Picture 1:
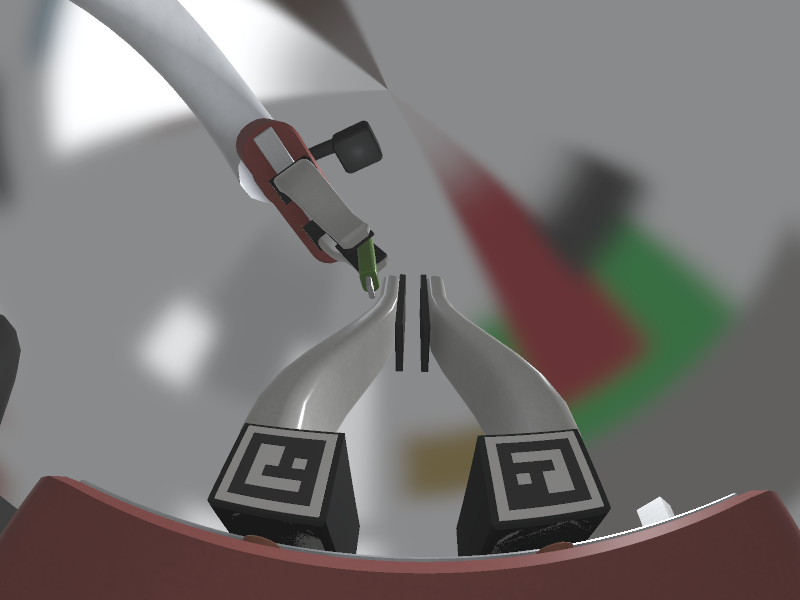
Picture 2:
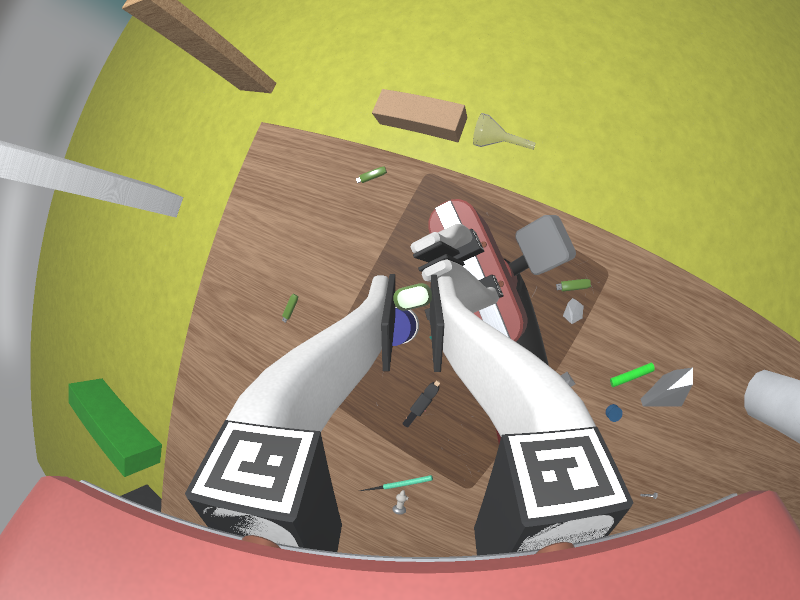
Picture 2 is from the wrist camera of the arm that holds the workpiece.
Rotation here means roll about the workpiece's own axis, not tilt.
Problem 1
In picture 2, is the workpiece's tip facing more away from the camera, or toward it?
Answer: Away
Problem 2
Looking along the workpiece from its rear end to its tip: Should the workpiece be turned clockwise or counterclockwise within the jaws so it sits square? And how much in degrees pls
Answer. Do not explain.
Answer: 15° clockwise
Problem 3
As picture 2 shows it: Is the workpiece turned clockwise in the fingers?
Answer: No
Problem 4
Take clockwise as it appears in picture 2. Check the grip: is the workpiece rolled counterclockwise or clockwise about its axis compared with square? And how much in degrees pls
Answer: 15° counterclockwise
